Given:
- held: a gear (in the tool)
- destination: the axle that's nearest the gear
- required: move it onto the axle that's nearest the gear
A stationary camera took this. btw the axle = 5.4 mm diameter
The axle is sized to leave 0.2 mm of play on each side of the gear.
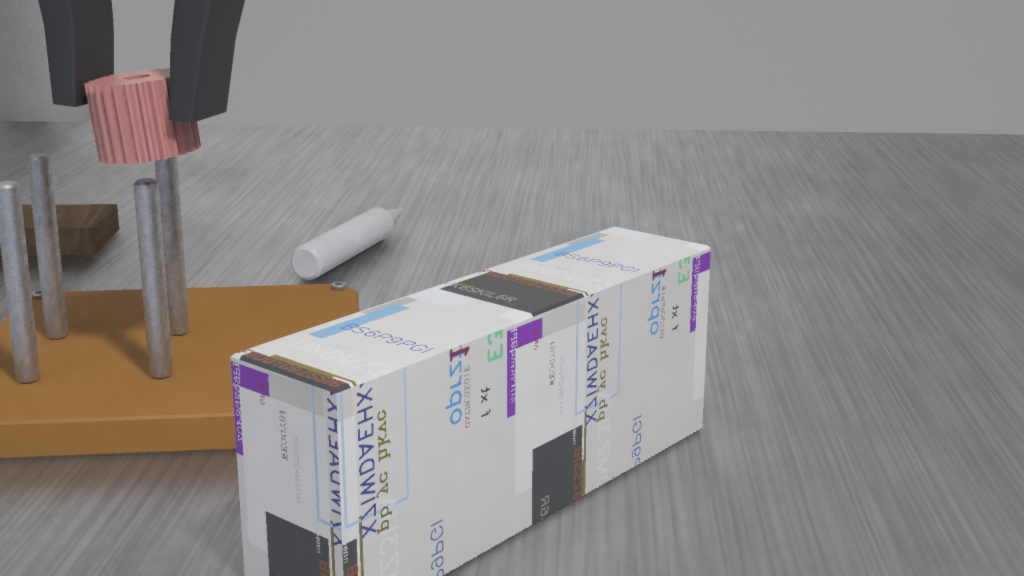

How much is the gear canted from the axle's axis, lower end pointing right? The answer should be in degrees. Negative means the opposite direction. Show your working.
Lower end at (150, 152)
10 mm back along its center line: (142, 108)
If it were straight, that would be at (146, 108)
The difference has a component of 4.5 px left
At about 4.66 px/mm, that's 4.5 / 4.66 = 1.0 mm
Its tail end leans asin(1.0 / 10) = 6° that way, so its lower end points right
So: 6
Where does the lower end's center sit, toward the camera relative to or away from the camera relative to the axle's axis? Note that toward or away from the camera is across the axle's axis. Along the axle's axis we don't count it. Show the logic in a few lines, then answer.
Lower end at (150, 152), axle at (145, 180)
Gap along the axis ≈ 5.6 mm
Pushed straight on, it lands at (152, 177)
Its miss has a component of 2.6 px away from the camera
Scale that way ≈ 0.96 px/mm
Offset = 2.6 / 0.96 = 2.7 mm
So: away
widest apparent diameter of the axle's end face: 19 px
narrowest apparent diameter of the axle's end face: 4 px
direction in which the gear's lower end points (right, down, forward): [0.10, 0.95, 0.30]
